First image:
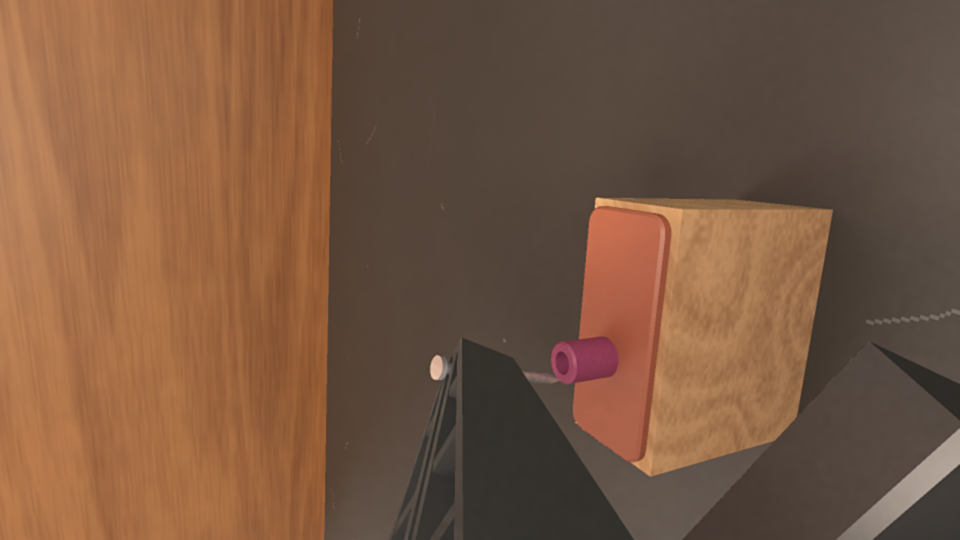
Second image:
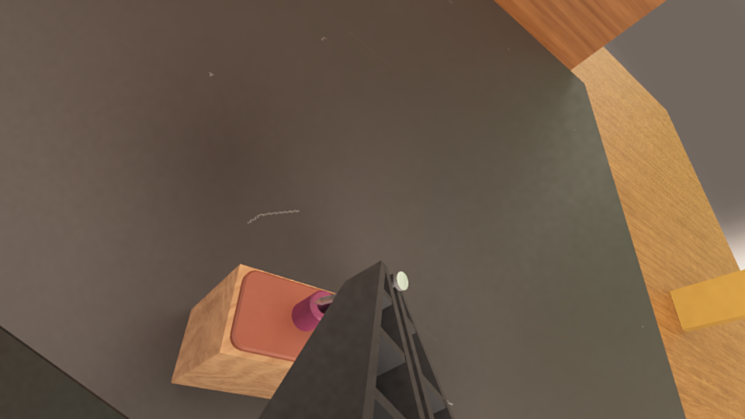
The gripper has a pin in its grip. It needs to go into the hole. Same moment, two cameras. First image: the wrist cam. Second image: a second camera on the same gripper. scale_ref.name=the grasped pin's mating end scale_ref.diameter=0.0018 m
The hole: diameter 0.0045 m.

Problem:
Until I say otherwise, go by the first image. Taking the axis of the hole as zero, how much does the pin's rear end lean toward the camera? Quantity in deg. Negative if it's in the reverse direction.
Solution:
9.0

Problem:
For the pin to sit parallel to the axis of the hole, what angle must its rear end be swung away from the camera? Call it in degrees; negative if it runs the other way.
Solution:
9.0

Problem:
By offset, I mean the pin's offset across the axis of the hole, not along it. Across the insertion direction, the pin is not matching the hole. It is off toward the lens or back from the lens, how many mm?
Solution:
Back from the lens, 1.1 mm.
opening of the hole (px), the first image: [562, 363]
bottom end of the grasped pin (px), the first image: [561, 380]
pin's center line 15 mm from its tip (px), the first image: [497, 373]
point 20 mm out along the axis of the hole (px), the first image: [468, 377]
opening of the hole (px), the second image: [324, 305]
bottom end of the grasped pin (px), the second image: [313, 303]
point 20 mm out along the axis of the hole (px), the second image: [370, 279]
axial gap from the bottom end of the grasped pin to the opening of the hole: 0.2 mm
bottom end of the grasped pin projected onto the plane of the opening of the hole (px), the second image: [313, 303]
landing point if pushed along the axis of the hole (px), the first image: [561, 379]
